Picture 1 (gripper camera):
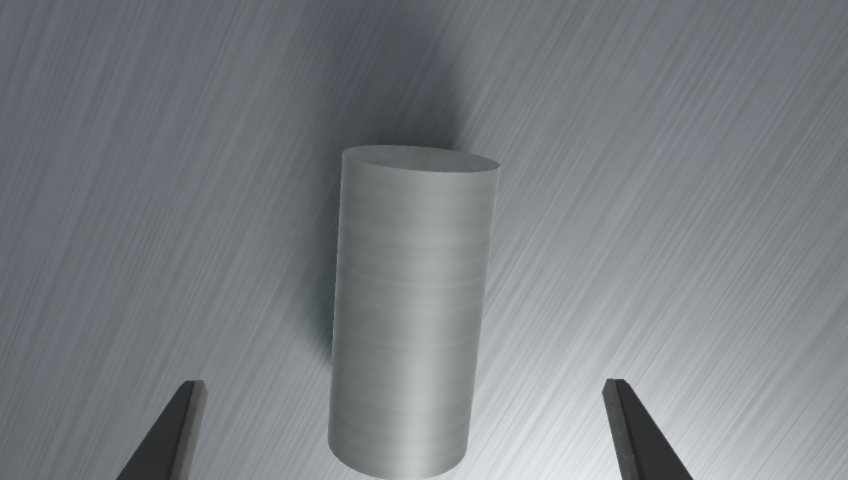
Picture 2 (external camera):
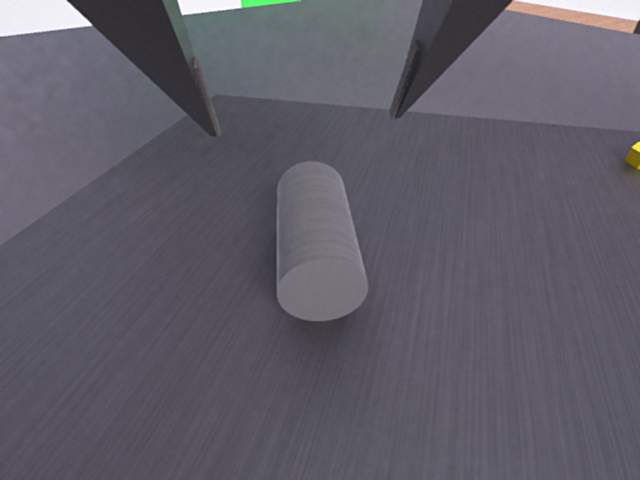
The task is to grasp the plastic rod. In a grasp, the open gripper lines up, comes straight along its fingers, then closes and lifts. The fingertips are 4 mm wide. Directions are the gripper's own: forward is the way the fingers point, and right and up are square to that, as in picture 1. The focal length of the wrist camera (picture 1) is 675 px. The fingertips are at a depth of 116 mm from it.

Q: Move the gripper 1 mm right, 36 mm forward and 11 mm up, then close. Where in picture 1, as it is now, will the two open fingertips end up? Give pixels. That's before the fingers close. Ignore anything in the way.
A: [238, 196] and [582, 197]

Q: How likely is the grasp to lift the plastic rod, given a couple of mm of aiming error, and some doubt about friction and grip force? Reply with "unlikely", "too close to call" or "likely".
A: unlikely

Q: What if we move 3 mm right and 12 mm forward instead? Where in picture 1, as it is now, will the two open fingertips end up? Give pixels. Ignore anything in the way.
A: [236, 327] and [605, 327]

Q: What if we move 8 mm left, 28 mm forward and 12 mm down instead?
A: [207, 303] and [528, 302]
